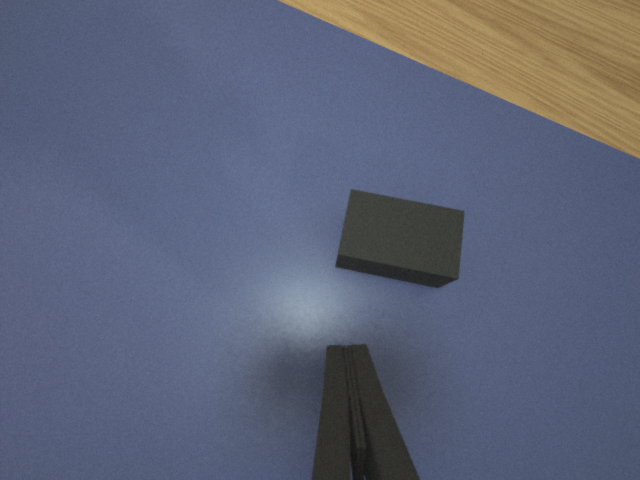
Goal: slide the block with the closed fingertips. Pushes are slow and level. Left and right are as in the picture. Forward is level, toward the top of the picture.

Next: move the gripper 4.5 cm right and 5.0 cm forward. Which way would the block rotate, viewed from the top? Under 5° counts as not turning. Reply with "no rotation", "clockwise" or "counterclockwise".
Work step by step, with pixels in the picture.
The push goes from [346, 367] to [453, 234].
In the picture, it goes mostly up.
The center of mass is at [396, 240].
The push's line passes right of the center of mass.
Pushing up, right of the center of mass, turns it counterclockwise.
Answer: counterclockwise

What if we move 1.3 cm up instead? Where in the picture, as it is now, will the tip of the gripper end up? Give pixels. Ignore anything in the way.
[349, 370]

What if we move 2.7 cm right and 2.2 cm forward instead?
[415, 305]
